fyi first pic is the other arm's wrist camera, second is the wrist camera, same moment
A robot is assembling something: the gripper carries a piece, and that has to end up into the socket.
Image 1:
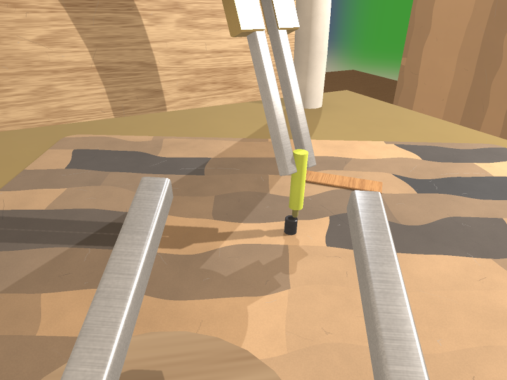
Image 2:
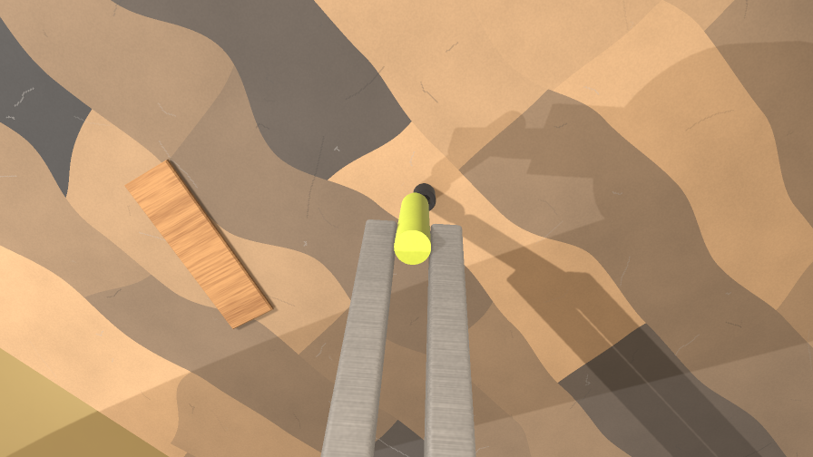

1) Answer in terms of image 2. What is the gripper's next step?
Shift the piece 3.4 mm right. Then push it straight in.
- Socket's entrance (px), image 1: (291, 218)
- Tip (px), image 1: (294, 216)
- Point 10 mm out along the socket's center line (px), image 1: (292, 206)
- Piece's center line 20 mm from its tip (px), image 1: (297, 191)
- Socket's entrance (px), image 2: (424, 201)
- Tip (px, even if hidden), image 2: (415, 200)
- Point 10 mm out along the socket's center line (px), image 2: (424, 208)
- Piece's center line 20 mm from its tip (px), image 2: (414, 215)
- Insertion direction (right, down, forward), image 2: [0.04, -0.32, 0.95]
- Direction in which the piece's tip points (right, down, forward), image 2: [0.04, -0.32, 0.95]
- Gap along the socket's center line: 0.2 mm
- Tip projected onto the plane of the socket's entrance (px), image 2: (415, 200)
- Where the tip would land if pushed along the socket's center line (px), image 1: (294, 216)
